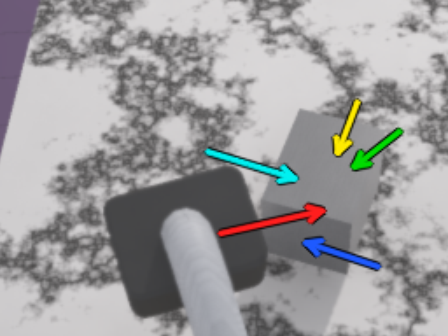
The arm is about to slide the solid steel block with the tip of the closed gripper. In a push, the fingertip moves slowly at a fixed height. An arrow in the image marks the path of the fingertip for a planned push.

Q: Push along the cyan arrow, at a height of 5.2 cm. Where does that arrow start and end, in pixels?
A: From (207, 151) to (294, 178)

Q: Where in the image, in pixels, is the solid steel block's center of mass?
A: (323, 191)

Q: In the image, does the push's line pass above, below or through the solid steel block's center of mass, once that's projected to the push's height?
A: Below it

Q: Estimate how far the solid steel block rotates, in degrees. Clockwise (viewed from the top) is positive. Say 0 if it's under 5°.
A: -30
